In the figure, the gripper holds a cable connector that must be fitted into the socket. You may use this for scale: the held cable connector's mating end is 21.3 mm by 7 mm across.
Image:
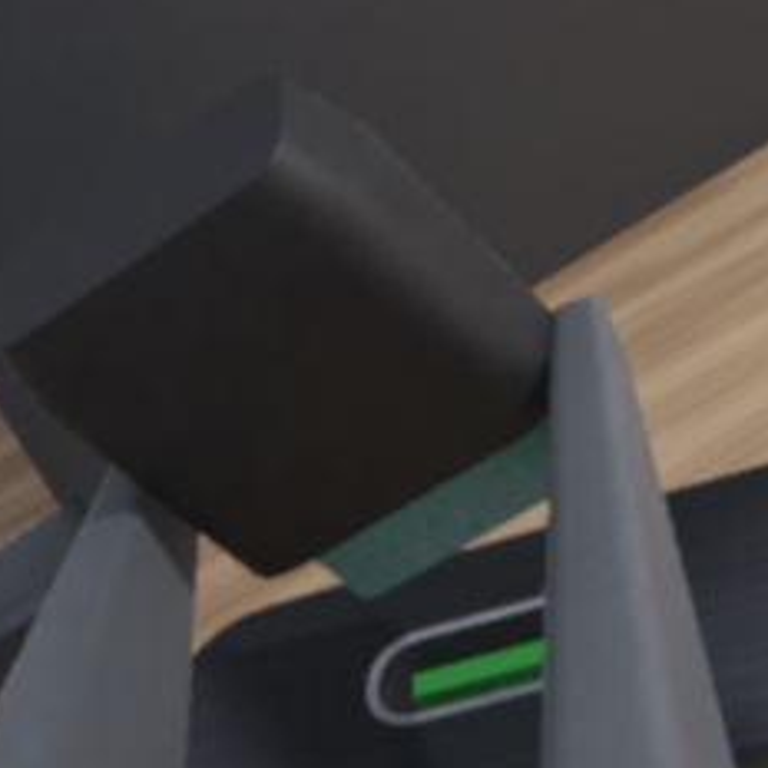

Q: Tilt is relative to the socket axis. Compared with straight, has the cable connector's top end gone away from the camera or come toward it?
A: Toward

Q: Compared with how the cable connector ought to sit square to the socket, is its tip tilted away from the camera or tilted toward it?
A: Away from the camera

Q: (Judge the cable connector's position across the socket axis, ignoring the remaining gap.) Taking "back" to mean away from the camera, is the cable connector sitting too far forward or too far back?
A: too far back

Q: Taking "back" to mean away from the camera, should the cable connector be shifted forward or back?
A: forward

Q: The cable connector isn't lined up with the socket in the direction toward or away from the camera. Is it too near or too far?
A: Too far

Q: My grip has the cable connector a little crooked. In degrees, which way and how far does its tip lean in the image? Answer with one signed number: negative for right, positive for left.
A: -18.3°
